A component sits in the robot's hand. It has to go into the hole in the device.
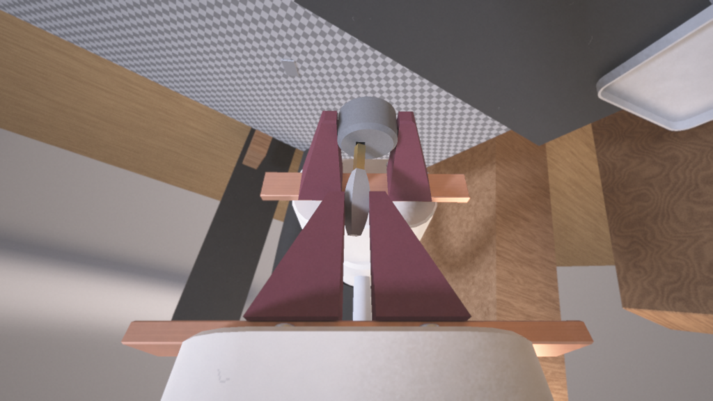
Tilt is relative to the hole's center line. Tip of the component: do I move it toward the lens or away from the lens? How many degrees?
Away from the lens, 7°
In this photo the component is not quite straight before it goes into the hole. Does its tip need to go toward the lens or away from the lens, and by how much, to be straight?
Away from the lens, 7°
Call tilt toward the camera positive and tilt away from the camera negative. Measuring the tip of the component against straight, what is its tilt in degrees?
+7°
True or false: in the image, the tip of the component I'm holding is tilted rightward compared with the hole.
True
